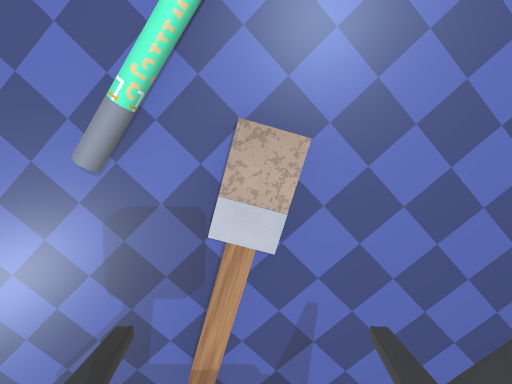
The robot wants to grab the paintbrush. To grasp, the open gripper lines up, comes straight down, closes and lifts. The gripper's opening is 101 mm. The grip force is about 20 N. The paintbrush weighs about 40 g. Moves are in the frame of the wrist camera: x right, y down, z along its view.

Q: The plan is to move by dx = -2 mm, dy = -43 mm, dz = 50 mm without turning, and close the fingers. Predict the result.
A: It's held firmly, and lifts cleanly.

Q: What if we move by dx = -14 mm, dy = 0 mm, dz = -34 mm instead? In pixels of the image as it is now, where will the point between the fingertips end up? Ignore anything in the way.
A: (207, 382)

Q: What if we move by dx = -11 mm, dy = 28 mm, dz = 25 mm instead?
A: (230, 362)

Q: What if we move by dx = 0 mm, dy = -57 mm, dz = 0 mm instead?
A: (252, 198)

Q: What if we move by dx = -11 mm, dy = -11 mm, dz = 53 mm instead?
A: (235, 271)
